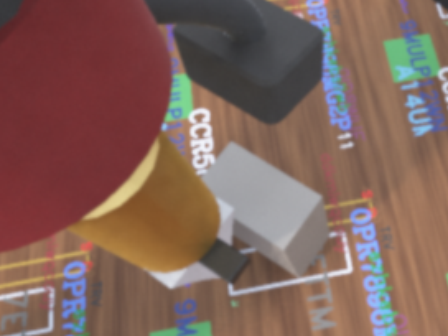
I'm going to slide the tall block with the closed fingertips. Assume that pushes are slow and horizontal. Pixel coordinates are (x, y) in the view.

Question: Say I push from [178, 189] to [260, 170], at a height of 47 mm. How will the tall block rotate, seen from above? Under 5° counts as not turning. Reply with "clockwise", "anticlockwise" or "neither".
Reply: clockwise
